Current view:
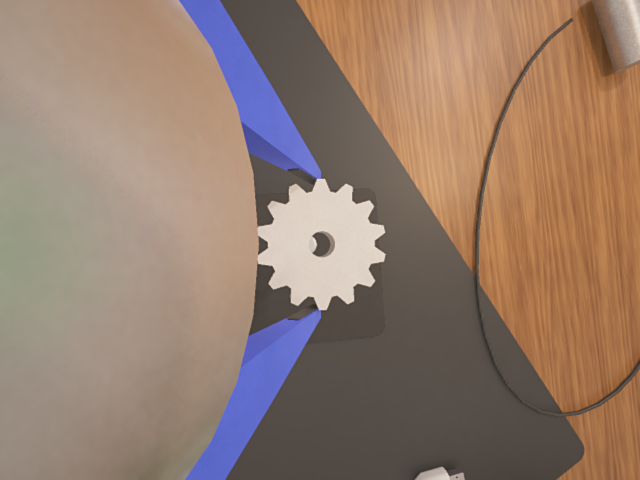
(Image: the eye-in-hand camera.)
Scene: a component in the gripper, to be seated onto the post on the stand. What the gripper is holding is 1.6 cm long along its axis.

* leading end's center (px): (318, 244)
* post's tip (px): (306, 244)
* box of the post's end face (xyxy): [299, 237, 314, 252]
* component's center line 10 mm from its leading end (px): (320, 244)
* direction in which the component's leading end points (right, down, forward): [-0.09, 0.00, 1.00]

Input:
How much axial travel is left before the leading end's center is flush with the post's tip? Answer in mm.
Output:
Hard to tell from nearly end-on: about 20 to 40 mm. A side view would settle it.
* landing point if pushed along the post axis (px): (313, 244)
